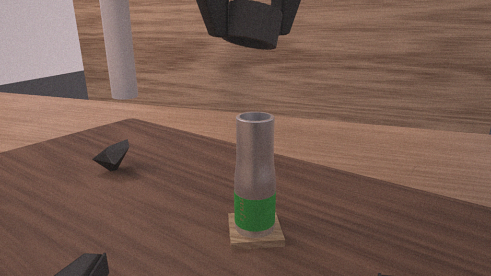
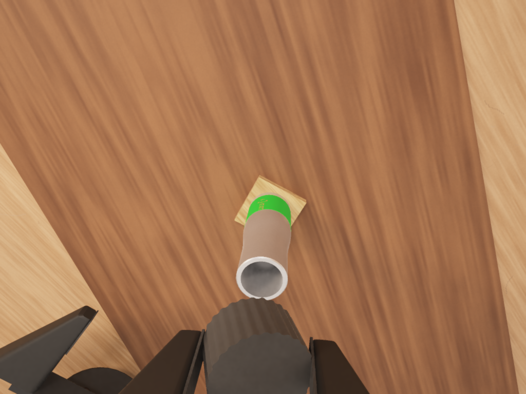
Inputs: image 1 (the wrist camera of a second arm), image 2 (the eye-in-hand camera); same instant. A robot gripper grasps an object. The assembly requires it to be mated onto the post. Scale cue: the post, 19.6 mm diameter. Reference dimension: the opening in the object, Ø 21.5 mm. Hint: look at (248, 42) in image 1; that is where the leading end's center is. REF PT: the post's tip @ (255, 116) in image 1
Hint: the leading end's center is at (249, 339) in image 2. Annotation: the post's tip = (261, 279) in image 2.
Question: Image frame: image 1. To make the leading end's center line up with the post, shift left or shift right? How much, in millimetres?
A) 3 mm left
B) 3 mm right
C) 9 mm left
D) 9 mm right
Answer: B

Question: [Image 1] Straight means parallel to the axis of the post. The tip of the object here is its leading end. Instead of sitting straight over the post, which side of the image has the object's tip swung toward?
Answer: Left

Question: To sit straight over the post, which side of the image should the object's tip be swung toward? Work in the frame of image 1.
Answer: Right

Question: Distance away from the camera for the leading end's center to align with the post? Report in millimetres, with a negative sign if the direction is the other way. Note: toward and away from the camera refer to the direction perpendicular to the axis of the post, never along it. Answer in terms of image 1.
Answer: -3

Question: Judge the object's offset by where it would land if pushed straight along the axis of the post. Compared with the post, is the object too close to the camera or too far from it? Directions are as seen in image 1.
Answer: Too far

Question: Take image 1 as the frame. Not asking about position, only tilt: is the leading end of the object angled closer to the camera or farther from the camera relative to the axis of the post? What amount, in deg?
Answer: 14° closer

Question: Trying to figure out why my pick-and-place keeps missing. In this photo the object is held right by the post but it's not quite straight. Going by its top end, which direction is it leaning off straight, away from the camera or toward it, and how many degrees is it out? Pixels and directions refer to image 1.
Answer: Away from the camera, 14°
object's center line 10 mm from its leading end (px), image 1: (252, 21)
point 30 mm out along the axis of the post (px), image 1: (255, 55)
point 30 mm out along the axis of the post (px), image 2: (254, 337)
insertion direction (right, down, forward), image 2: [0.06, -0.36, 0.93]
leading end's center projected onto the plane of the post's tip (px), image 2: (258, 270)
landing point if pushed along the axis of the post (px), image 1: (248, 114)
